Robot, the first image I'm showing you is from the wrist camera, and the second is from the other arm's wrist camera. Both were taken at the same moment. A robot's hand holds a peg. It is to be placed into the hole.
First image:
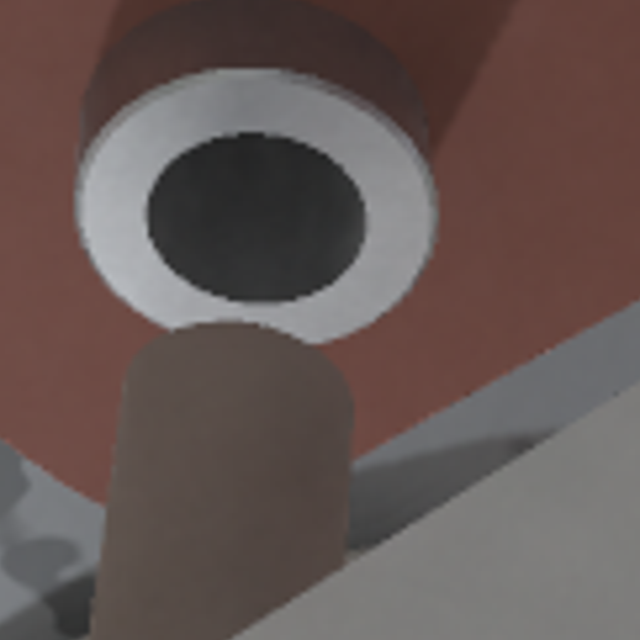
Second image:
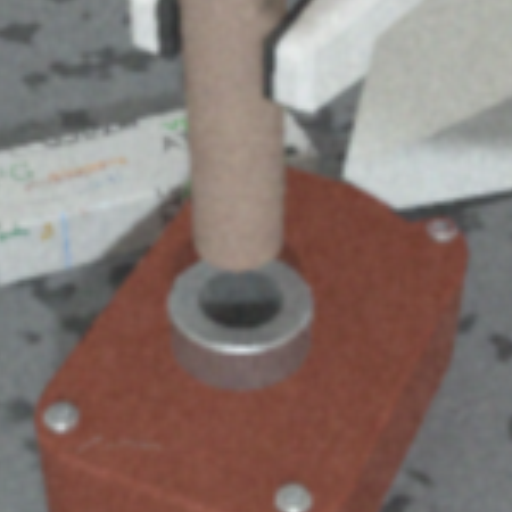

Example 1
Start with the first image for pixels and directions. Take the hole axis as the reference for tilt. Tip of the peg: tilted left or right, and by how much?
Right by 4°
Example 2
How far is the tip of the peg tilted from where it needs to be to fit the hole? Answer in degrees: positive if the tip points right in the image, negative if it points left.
+4°
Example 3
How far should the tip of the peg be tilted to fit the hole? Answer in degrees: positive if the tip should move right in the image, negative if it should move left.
-4°
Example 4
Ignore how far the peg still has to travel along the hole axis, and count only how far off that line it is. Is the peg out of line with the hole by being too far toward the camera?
No
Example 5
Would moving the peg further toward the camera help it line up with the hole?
Yes
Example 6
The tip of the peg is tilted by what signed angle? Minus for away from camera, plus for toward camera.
+6°
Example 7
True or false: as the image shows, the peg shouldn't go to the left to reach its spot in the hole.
True
